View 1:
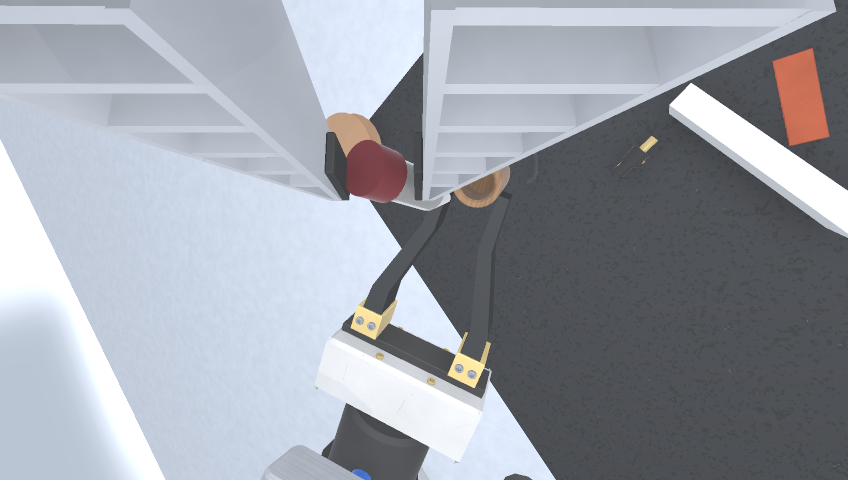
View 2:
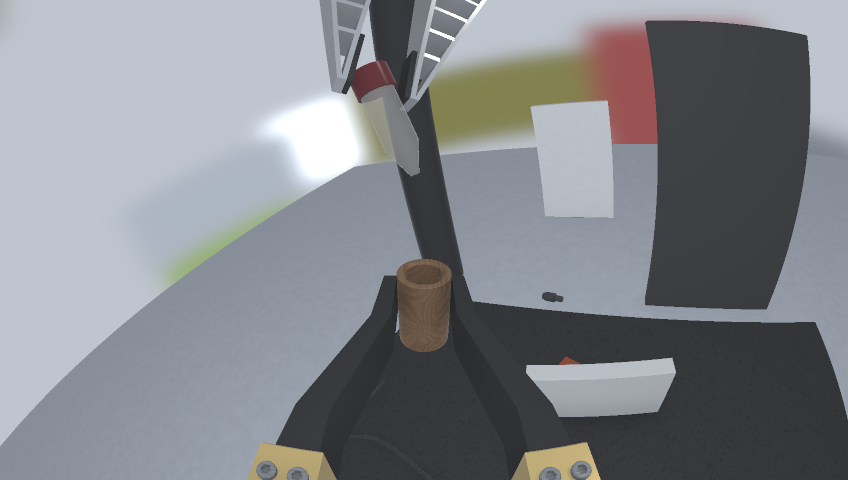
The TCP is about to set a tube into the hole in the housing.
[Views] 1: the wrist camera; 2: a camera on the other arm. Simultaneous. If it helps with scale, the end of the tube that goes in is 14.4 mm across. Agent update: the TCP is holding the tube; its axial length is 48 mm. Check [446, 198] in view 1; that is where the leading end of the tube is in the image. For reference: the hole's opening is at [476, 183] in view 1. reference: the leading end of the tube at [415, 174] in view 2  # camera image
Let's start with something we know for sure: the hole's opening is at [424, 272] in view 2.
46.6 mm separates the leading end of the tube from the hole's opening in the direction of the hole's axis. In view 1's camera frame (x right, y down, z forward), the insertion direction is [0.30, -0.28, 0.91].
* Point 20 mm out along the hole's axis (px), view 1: [468, 189]
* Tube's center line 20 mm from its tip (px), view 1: [417, 187]
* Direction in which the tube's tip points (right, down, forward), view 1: [0.58, 0.10, 0.81]
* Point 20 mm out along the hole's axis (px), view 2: [424, 233]
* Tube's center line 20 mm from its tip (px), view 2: [394, 130]
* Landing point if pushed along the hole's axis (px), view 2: [416, 272]
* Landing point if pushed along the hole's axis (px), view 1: [469, 181]
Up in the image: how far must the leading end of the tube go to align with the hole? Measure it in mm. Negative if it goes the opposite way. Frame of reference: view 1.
-1
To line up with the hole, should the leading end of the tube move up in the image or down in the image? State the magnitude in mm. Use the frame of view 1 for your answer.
Down, 1 mm
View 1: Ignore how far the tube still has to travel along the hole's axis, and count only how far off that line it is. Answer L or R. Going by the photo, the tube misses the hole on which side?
L
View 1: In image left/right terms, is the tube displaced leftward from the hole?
Yes
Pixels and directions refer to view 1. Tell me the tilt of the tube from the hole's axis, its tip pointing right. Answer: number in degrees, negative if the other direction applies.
18.9
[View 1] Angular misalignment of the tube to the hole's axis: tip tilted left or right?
Right
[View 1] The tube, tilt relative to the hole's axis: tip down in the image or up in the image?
Down
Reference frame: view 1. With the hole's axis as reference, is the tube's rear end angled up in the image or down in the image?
Up
